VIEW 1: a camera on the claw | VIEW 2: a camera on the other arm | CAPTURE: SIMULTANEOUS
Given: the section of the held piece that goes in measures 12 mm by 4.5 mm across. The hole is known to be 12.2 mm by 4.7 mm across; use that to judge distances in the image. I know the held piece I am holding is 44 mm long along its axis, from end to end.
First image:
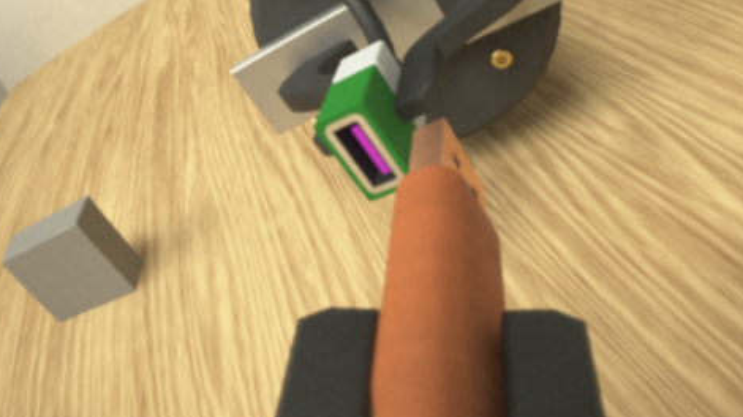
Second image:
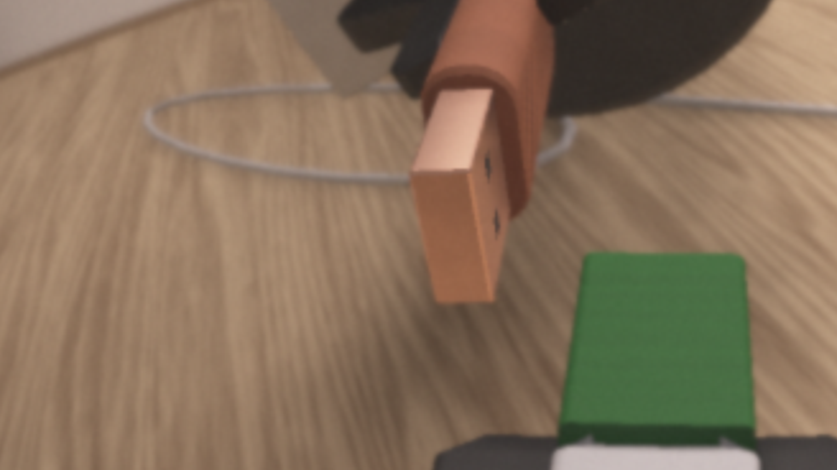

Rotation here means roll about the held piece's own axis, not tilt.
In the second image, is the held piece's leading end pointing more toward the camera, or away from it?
Toward
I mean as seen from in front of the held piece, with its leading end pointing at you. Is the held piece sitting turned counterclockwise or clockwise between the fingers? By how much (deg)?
Clockwise, 27 degrees
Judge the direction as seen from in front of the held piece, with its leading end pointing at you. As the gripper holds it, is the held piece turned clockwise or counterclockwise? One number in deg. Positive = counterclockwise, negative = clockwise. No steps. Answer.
-27
